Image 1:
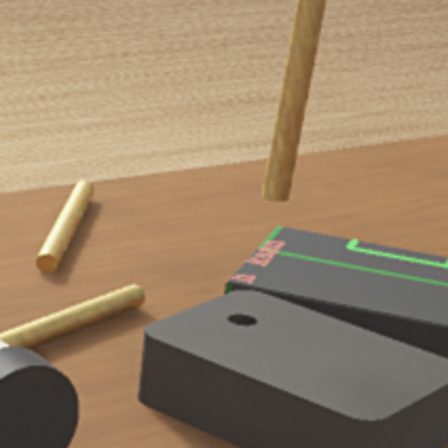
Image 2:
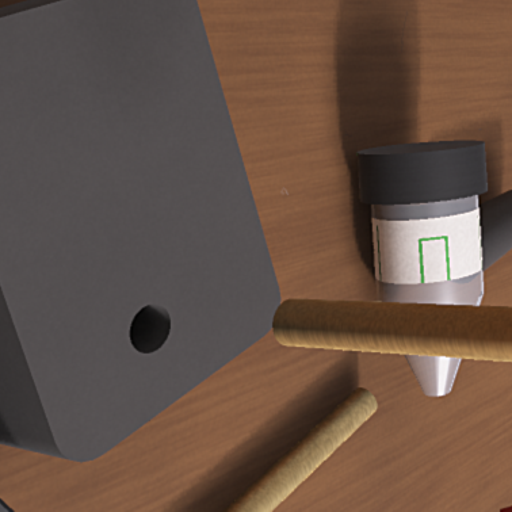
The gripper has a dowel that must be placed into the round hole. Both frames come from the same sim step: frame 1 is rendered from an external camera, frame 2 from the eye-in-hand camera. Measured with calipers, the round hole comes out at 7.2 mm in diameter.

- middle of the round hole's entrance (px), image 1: (242, 320)
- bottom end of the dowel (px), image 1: (275, 197)
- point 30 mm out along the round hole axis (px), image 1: (259, 196)
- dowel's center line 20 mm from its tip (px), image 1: (291, 109)
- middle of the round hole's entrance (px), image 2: (150, 328)
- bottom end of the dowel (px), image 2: (290, 321)
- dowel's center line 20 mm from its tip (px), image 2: (404, 328)
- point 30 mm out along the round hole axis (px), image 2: (295, 345)
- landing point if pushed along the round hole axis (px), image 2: (140, 306)
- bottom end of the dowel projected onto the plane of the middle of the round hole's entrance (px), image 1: (257, 324)

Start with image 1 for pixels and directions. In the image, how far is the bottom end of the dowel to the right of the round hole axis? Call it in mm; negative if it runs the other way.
4

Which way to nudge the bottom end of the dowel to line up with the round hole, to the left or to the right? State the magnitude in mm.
left, 4 mm

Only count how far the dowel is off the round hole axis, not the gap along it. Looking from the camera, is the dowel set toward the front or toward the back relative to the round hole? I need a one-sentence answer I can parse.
It is set toward the front.

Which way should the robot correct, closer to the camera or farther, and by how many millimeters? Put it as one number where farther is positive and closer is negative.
+2 mm

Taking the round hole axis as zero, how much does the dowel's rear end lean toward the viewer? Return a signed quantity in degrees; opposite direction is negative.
1

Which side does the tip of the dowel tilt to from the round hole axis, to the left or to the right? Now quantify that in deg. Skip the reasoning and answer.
left, 2°
